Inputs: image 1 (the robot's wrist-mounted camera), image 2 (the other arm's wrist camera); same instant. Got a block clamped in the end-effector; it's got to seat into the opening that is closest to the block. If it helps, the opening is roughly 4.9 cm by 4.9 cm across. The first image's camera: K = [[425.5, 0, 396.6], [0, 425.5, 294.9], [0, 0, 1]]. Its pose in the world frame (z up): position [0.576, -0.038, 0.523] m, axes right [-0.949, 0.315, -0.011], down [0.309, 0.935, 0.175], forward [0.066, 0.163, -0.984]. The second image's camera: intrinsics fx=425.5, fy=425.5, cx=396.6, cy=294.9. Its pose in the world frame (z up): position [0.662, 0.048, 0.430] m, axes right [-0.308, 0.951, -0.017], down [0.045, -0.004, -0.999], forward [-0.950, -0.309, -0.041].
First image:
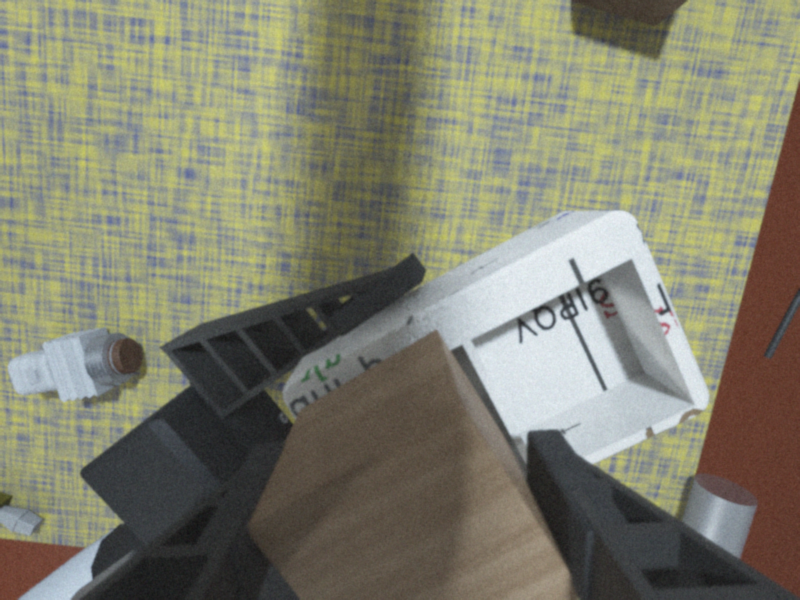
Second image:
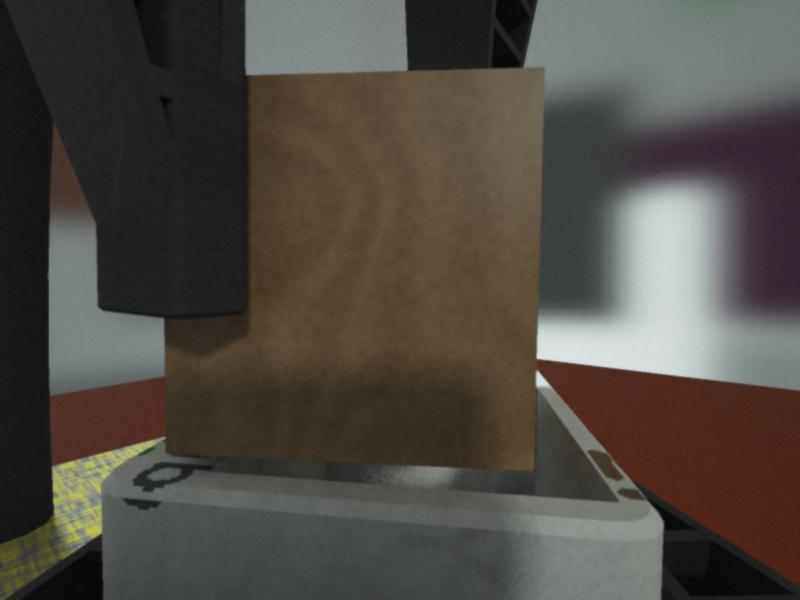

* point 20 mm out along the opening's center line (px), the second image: (419, 303)
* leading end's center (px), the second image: (370, 406)
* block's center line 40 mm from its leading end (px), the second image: (372, 175)
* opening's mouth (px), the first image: (425, 450)
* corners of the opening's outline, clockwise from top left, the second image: (207, 471), (326, 379), (537, 387), (620, 502)
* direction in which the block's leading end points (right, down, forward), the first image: [0.00, -0.20, 0.98]
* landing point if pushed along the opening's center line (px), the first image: (409, 429)
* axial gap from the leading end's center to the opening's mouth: 1.9 mm
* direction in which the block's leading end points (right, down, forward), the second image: [-0.01, 1.00, 0.04]
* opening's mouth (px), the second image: (418, 417)
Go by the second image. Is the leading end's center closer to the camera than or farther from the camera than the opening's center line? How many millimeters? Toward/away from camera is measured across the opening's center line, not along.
farther, 0.2 mm
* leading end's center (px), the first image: (409, 432)
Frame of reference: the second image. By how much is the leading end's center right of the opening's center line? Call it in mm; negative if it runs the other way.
-8.5
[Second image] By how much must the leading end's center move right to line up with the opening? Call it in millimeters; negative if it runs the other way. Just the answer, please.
8.5
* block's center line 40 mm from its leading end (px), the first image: (416, 536)
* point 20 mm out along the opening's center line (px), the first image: (430, 494)
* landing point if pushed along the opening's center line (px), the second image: (370, 417)
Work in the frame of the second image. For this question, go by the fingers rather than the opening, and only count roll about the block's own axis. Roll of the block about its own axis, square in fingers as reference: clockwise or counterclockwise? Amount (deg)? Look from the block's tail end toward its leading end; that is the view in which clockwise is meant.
counterclockwise, 29 degrees
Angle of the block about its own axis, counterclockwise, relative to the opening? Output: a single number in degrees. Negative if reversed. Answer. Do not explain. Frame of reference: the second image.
3
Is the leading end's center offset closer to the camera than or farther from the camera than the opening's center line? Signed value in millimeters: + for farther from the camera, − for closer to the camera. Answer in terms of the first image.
-7.4
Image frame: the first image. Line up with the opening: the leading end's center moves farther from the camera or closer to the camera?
farther
